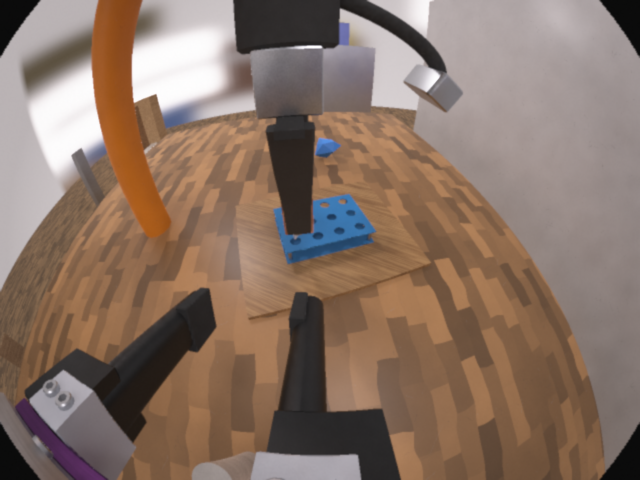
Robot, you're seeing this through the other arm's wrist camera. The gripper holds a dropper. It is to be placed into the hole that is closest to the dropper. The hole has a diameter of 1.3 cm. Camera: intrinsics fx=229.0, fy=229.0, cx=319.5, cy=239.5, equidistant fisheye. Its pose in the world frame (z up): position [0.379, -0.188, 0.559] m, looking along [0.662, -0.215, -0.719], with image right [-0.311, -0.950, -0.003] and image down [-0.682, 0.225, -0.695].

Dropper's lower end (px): [295, 238]
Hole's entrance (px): [295, 240]
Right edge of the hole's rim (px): [301, 240]
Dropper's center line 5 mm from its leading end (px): [295, 235]
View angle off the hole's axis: 44 degrees
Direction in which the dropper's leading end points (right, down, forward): [-0.19, 0.56, 0.81]
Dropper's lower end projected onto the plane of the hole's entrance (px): [295, 244]
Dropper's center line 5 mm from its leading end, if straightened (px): [294, 235]
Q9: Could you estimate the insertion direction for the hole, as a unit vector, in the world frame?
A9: [0.00, 0.00, -1.00]
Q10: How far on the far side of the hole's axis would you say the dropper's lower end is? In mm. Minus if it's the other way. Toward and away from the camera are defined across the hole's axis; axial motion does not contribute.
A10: -5.6
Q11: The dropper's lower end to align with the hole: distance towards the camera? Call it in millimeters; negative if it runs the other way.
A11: -5.6
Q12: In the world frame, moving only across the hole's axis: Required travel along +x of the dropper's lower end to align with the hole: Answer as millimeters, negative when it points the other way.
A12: +5.5
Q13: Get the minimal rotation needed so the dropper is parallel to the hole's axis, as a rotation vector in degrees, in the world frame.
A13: [-8, 12, 0]
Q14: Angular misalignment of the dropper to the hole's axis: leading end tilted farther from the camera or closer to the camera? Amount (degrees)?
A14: Can't tell exactly from this view: somewhere between 17 degrees closer and 18 degrees farther. A closer look or another angle would help.
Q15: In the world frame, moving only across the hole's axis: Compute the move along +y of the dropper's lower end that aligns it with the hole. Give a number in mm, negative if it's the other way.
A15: -1.1
